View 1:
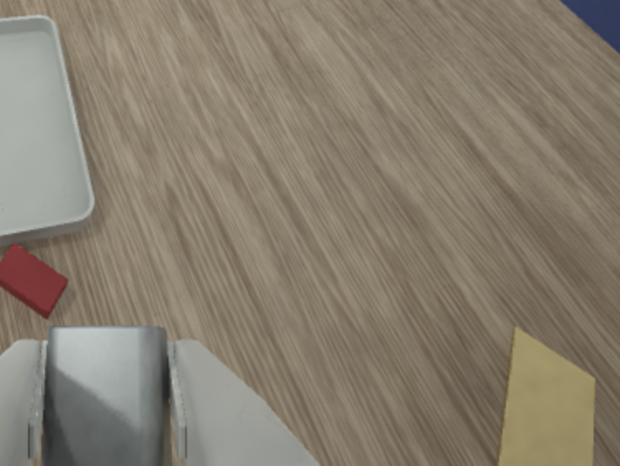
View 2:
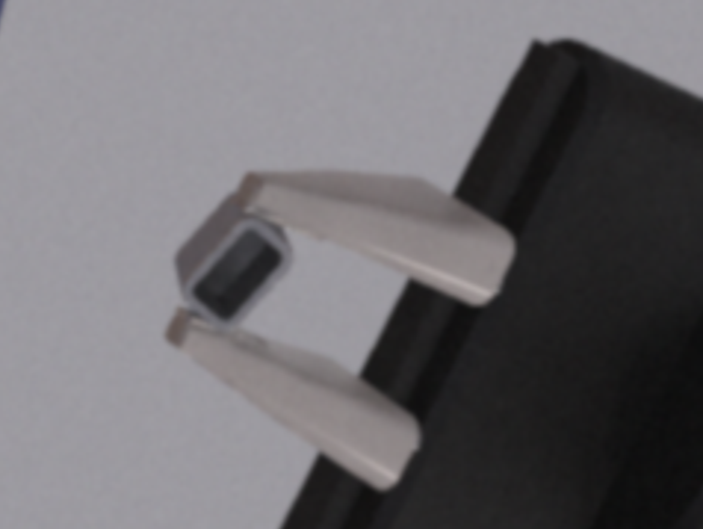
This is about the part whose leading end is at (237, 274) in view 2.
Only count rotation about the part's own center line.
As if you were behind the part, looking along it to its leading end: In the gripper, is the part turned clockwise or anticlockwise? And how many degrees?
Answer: Anticlockwise, 15°
